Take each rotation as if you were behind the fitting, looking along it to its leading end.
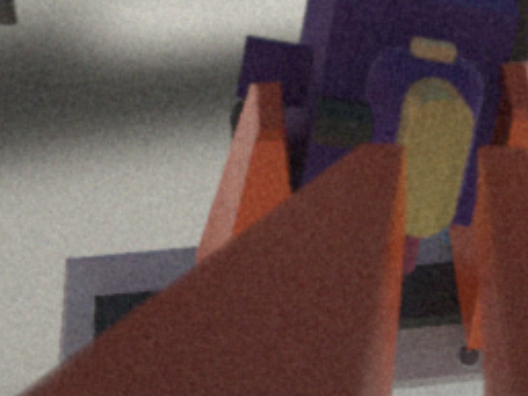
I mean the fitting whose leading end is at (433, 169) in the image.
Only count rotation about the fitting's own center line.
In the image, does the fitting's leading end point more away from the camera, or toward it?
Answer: toward
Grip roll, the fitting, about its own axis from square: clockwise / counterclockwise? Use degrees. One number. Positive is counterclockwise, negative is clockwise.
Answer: +14.6
